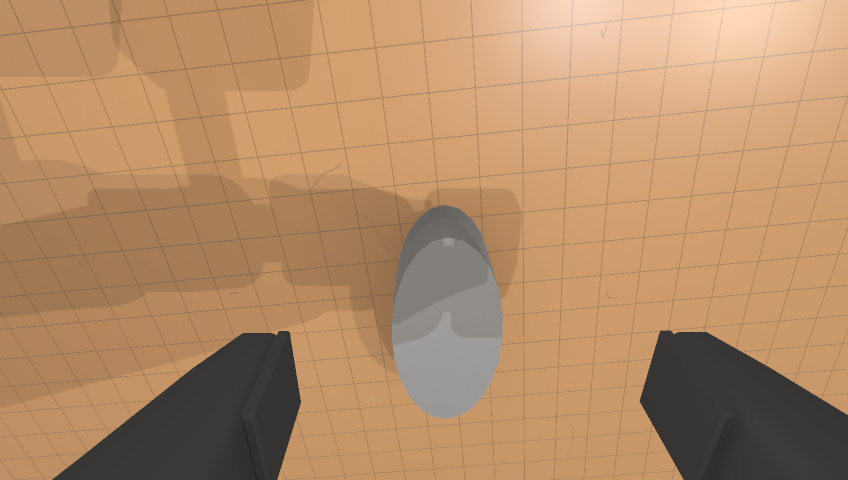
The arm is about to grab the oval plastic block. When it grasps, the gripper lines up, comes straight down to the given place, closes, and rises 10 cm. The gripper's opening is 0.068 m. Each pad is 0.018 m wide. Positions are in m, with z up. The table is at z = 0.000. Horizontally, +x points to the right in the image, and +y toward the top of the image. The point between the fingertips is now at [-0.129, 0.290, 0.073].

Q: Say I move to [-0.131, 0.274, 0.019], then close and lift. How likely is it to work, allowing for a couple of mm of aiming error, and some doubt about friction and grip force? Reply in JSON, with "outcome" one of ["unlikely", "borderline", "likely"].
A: {"outcome": "likely"}

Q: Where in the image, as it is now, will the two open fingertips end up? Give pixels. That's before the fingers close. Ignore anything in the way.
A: [337, 284] and [553, 283]

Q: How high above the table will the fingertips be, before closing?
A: 0.019 m
